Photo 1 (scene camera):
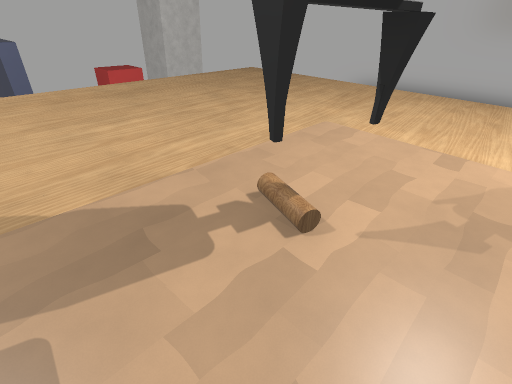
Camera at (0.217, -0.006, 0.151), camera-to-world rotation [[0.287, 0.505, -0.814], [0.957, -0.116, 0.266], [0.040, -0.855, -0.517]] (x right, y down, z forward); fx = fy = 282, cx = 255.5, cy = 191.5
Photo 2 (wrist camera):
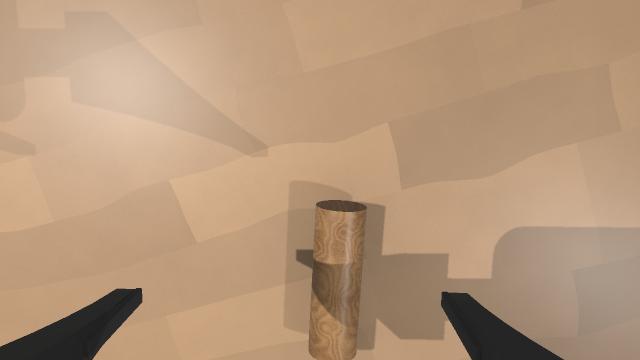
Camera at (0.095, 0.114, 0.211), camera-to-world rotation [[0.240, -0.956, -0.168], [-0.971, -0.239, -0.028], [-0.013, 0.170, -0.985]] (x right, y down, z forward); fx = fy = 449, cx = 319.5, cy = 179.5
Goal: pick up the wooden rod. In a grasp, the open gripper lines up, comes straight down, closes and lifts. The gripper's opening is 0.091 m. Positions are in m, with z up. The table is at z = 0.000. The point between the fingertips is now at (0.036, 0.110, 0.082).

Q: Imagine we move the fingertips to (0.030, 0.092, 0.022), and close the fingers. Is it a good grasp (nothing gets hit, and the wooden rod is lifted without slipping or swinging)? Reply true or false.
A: false

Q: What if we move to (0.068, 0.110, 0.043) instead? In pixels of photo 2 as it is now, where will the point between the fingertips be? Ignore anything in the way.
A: (318, 176)

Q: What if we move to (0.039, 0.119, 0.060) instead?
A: (273, 255)

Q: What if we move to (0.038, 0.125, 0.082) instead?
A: (243, 279)

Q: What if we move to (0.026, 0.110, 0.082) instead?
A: (283, 327)

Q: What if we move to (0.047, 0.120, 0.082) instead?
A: (268, 254)

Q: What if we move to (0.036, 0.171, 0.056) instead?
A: (131, 225)

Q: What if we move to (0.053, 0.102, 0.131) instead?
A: (331, 334)

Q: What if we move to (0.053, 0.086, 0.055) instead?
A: (373, 235)
